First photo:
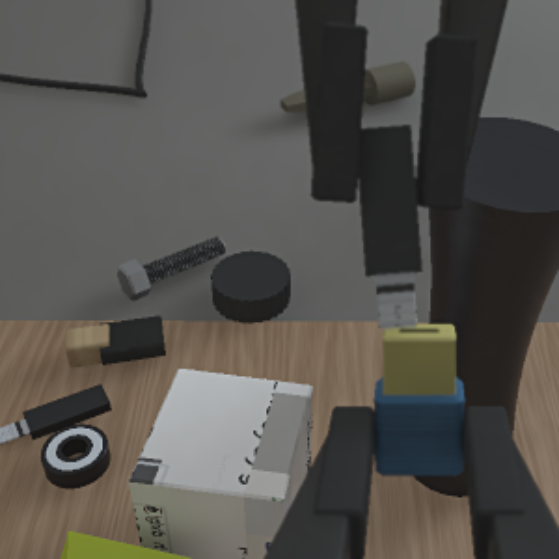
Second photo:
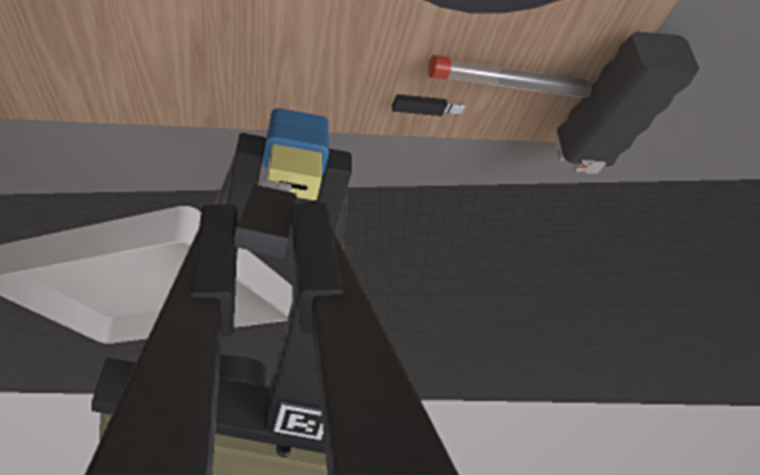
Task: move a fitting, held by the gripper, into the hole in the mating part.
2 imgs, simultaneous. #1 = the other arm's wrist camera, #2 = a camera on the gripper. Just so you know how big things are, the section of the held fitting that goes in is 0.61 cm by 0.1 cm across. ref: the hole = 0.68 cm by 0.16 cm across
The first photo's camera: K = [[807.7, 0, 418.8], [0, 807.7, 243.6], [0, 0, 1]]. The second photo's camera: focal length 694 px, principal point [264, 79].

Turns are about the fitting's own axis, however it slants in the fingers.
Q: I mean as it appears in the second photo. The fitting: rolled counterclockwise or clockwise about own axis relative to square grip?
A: clockwise

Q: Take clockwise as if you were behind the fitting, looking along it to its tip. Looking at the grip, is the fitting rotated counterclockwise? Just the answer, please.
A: no

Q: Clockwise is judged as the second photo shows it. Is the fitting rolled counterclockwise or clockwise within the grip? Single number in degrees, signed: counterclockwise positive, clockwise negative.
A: -11

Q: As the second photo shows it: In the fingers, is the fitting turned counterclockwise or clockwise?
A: clockwise
